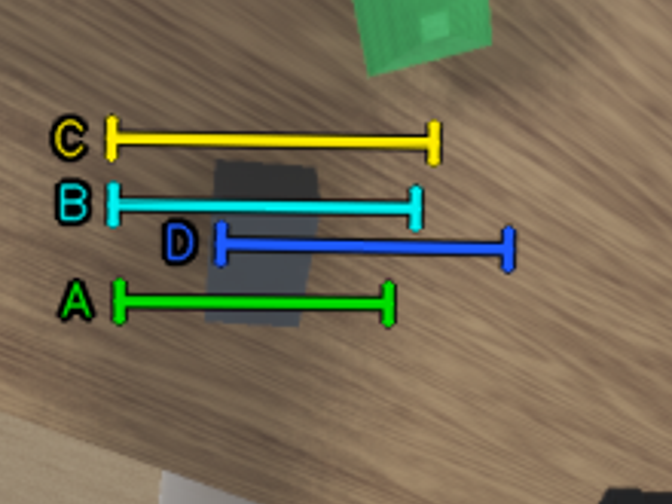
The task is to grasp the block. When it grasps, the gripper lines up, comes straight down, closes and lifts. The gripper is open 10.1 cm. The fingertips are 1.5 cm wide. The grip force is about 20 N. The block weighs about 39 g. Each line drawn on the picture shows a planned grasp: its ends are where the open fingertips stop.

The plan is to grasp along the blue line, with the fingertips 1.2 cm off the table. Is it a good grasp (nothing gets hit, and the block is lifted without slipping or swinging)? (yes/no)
no
